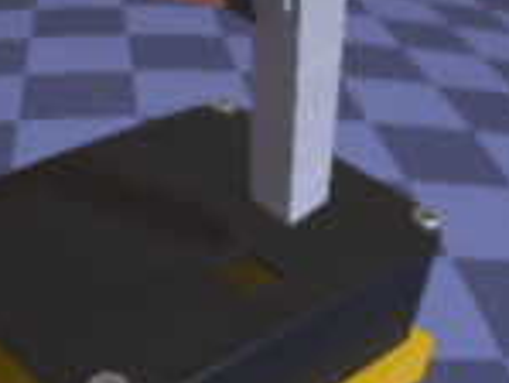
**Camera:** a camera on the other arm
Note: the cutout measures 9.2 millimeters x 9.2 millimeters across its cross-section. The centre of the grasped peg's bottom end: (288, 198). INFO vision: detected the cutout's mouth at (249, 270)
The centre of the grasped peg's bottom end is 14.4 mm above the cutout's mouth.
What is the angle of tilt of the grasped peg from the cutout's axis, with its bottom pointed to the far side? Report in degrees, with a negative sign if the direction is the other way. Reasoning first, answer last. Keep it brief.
If it were straight, the grasped peg would be seen about 59° from end-on
It's seen about 44° from end-on
Its top leans 59 - 44 = 15° to the near side, so its bottom points to the far side
Answer: 15

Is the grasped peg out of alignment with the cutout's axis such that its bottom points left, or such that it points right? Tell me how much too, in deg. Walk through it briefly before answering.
Bottom at (288, 198)
30 mm back along its center line: (296, 48)
If it were straight, that would be at (314, 25)
The difference has a component of 15.5 px left
At about 7.33 px/mm, that's 15.5 / 7.33 = 2.1 mm
Its top leans asin(2.1 / 30) = 4° that way, so its bottom points right
Answer: Right, 4°

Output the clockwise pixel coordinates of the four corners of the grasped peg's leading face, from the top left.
(250, 197), (288, 172), (326, 200), (289, 226)

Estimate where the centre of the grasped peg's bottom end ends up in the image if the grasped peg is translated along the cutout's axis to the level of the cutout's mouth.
(277, 269)
